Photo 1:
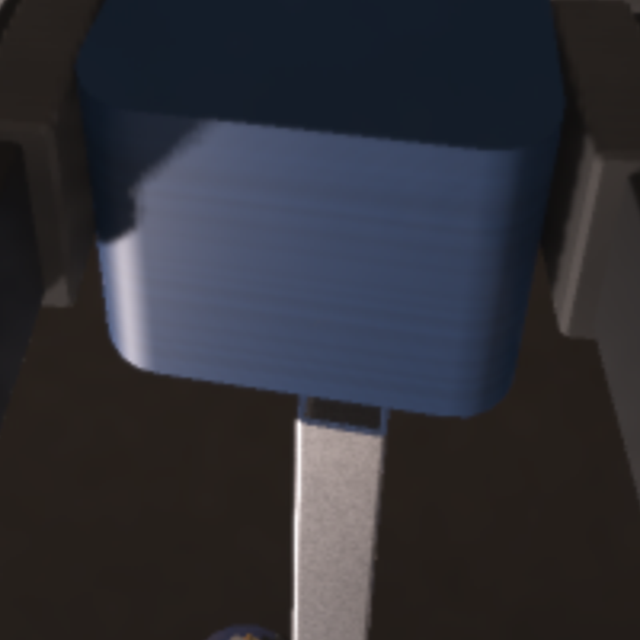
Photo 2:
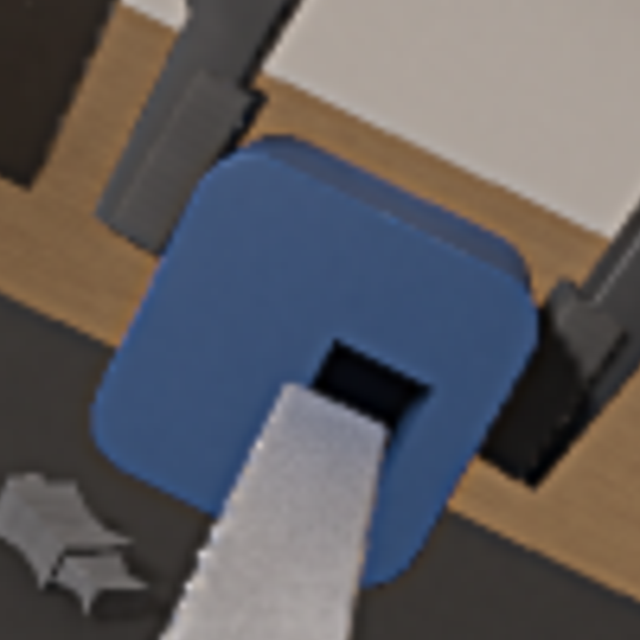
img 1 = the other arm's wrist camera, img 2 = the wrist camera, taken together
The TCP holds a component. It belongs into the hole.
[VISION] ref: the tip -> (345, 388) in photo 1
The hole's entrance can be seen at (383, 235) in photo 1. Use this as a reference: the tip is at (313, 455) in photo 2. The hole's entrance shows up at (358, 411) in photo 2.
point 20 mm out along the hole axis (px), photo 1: (373, 360)
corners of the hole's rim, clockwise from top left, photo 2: (334, 337), (434, 387), (382, 483), (284, 434)
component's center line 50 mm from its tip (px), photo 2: (256, 625)
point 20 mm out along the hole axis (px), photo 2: (346, 455)
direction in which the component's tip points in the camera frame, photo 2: [0.22, -0.28, 0.93]
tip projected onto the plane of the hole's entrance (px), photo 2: (332, 398)
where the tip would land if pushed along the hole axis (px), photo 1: (354, 231)
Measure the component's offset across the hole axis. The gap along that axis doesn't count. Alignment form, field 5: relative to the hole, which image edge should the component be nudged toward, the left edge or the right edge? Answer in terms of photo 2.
Right edge
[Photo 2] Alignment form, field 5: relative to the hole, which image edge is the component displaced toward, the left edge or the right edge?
Left edge
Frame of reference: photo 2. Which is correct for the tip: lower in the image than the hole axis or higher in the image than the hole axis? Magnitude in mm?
higher, 1 mm
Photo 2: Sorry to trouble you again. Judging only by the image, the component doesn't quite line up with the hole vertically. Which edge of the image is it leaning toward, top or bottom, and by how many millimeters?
Top, 1 mm
